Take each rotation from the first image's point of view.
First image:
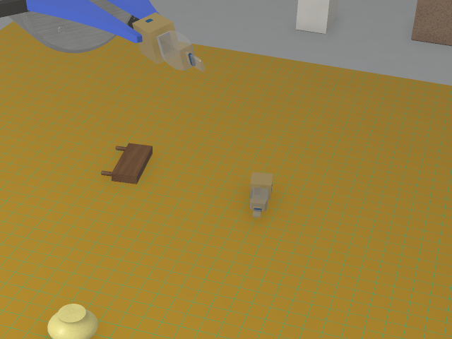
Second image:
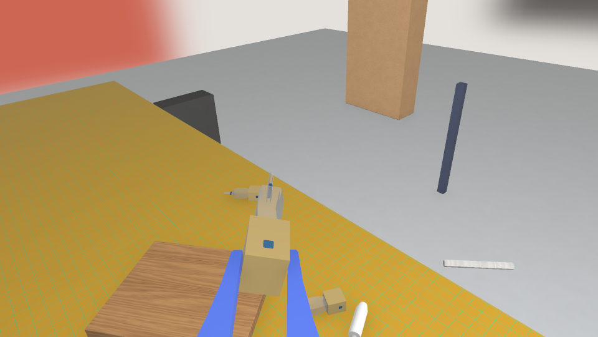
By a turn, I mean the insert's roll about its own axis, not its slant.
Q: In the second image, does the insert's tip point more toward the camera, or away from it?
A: Away
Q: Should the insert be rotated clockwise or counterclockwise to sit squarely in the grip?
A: Clockwise
